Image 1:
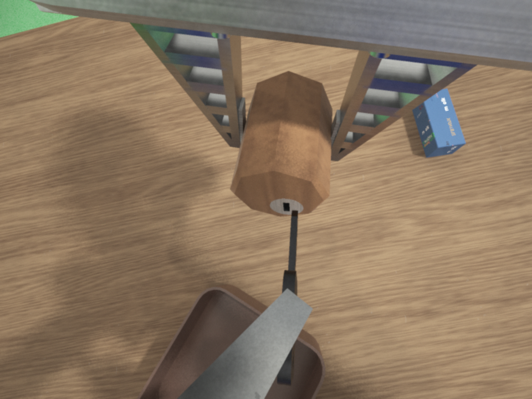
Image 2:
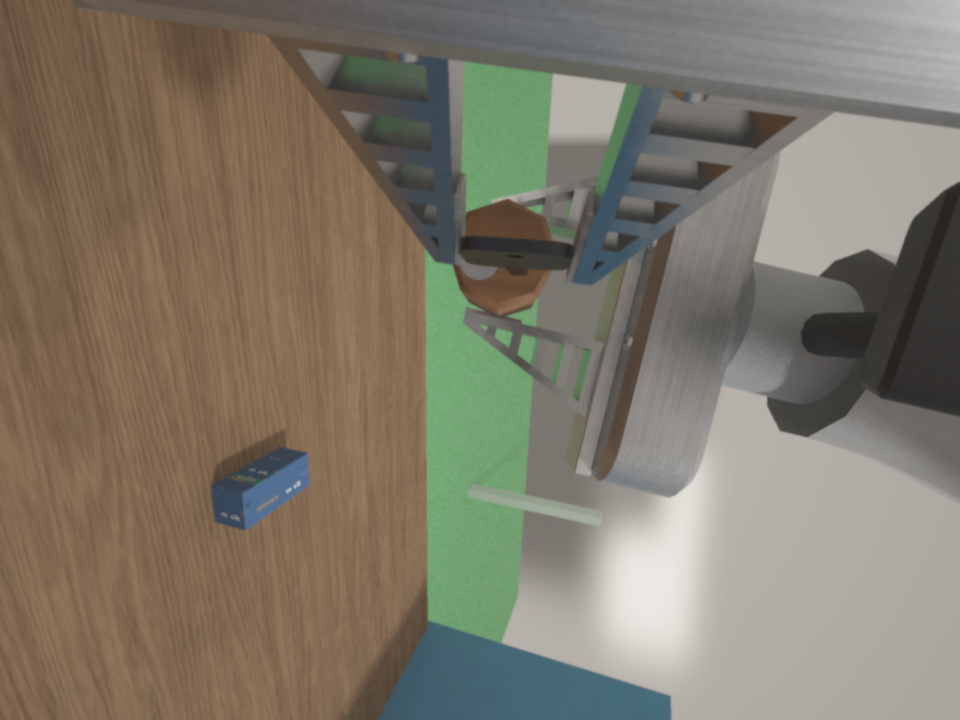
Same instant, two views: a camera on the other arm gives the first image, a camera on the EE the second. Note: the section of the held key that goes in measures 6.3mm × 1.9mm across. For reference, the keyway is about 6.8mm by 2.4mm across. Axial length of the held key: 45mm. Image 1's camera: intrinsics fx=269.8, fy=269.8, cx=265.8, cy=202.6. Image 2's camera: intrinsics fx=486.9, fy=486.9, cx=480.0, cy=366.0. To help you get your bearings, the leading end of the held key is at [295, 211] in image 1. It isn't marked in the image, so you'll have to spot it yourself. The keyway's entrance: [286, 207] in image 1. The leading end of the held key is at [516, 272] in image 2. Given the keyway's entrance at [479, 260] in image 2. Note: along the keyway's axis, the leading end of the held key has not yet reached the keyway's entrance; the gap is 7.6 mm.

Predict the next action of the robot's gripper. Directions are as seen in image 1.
Swing the held key's rear end 3° left, pivoting on its leading end. Shift the held key 3.1 mm left and 12.2 mm away from the camera. Then guide it straight in.
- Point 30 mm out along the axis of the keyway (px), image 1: [276, 290]
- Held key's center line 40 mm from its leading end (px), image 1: [287, 357]
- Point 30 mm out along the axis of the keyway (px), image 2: [473, 237]
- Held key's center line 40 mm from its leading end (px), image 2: [515, 249]
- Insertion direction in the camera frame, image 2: [0.05, -0.03, 1.00]
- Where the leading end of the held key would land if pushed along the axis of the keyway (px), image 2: [516, 276]
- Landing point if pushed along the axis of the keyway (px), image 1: [297, 190]
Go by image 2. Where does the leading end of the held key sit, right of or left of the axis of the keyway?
Right
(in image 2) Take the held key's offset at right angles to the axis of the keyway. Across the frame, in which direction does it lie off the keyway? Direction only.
right
